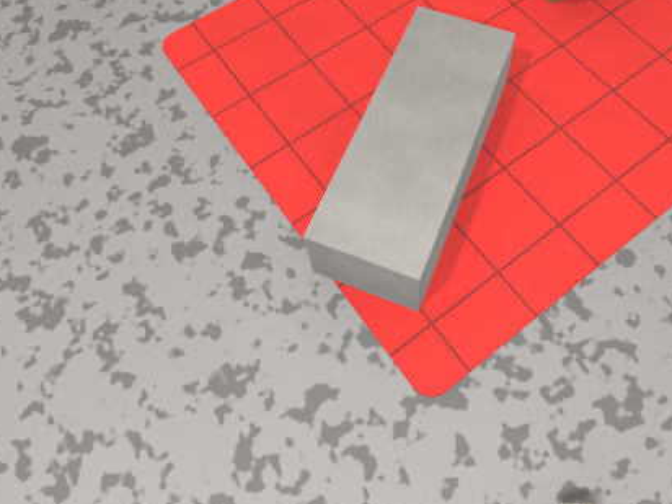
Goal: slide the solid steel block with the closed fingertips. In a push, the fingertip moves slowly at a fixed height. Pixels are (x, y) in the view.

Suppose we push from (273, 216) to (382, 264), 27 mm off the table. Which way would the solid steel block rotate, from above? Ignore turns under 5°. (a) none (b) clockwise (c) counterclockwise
c
